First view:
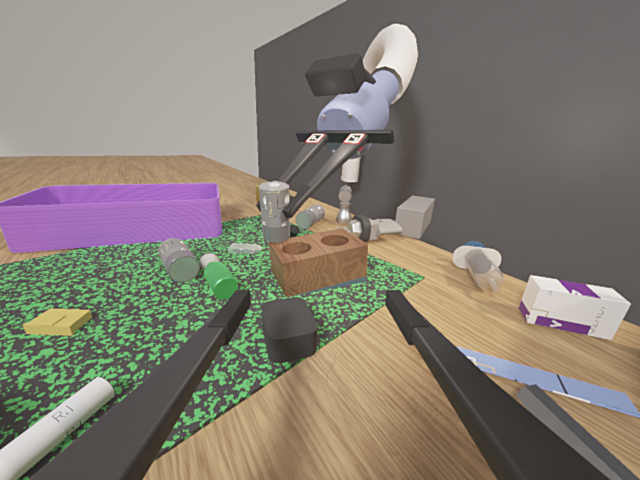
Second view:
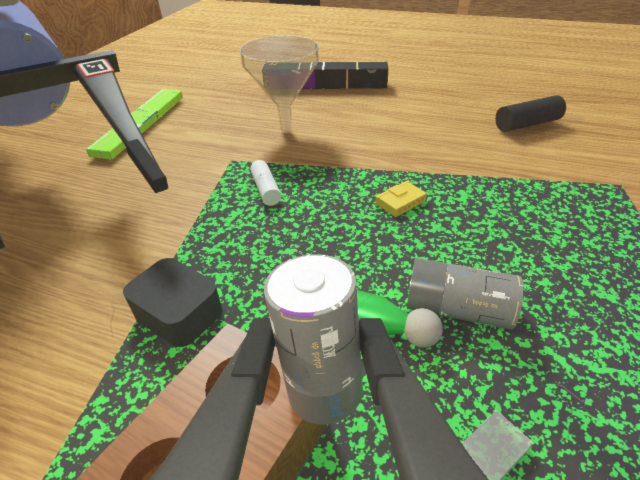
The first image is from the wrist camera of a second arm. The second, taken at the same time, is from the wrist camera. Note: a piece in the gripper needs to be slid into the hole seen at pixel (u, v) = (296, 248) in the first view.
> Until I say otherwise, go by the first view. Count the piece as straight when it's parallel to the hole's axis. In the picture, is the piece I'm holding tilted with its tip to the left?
Yes
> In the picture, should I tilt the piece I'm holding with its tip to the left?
No
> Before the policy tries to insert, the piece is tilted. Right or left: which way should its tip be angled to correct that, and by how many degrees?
Right, 3 degrees
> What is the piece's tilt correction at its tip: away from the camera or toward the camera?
The tip needs 6° toward the camera.
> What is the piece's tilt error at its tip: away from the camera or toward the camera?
The tip is off by 6° away from the camera.
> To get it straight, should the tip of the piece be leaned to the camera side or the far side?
Lean it 6° to the camera side.
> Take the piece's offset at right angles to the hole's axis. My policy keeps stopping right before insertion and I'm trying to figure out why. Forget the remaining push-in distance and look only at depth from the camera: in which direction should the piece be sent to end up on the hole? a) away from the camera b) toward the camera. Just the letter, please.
b
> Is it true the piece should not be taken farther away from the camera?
Yes
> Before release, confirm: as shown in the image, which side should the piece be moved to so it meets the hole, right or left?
Right
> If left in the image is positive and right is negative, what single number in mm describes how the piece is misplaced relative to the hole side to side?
+17.5 mm
